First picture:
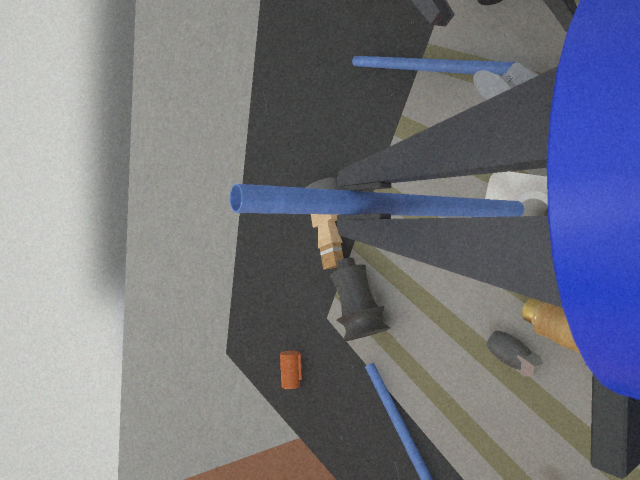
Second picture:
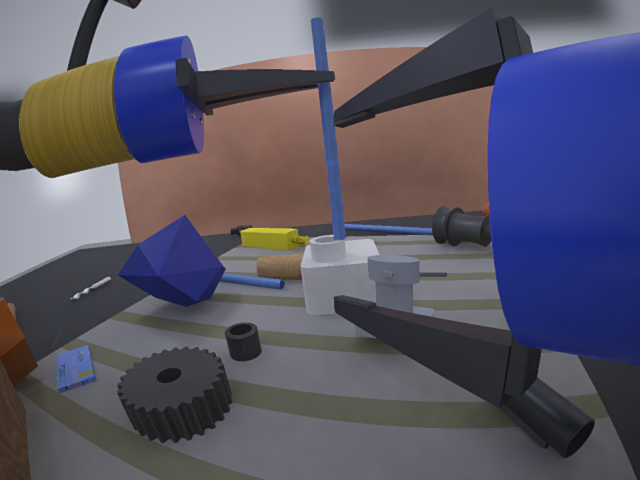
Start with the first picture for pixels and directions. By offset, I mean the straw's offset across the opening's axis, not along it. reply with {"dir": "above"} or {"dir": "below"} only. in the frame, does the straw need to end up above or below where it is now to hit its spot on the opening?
{"dir": "below"}
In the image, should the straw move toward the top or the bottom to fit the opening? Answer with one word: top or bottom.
bottom
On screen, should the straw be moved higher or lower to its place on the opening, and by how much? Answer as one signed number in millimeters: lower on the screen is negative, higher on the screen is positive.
-3.3 mm
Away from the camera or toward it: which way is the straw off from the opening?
away
